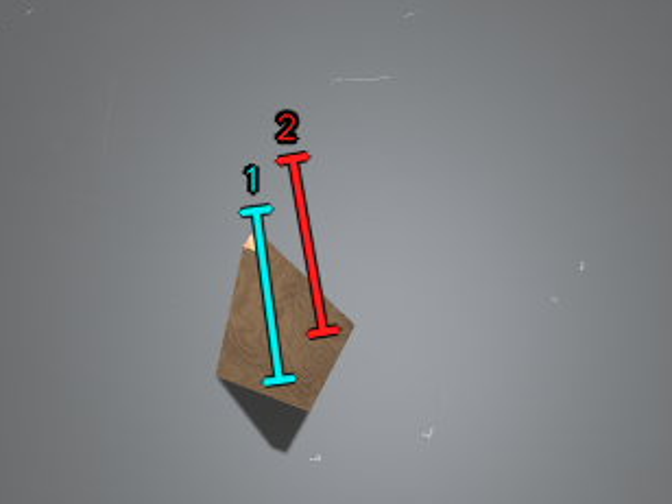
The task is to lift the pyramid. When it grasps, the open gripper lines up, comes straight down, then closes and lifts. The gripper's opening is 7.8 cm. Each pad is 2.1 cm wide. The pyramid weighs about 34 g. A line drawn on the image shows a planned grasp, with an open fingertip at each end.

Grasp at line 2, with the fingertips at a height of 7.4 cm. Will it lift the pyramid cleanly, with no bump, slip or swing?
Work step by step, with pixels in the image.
Open fingertips: (292, 158) and (323, 331)
Way in: clear.
Between the pads: nothing. They close 0.2 cm to the side of it.
Answer: No
